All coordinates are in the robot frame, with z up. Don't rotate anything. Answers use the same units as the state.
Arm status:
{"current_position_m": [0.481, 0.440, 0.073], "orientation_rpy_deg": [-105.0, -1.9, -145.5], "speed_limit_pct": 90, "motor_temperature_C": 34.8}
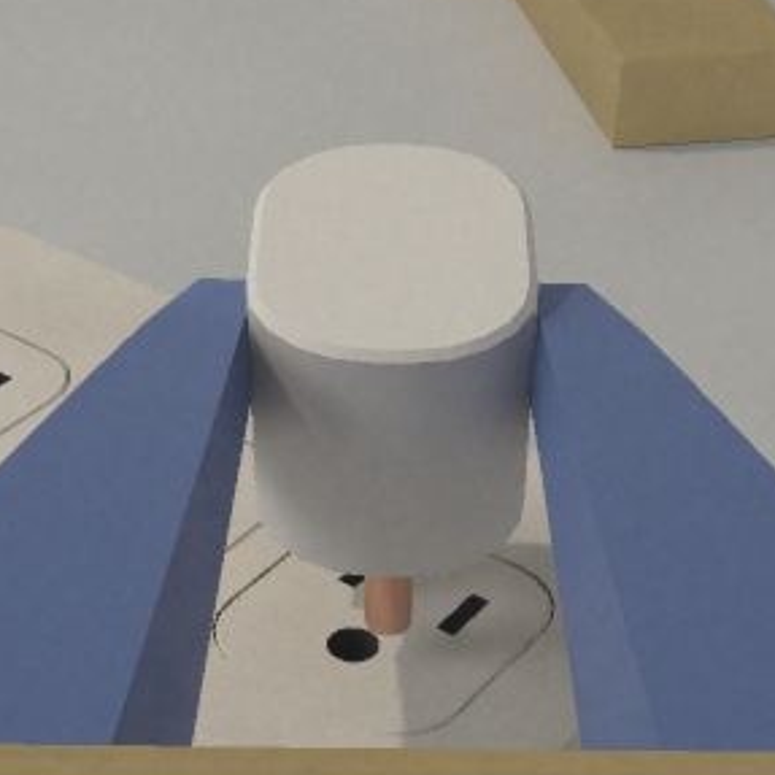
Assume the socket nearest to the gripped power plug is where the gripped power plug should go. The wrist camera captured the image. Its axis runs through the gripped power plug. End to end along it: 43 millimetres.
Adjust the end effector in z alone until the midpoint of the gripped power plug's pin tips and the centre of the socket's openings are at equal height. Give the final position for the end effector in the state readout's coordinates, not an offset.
[0.481, 0.440, 0.069]
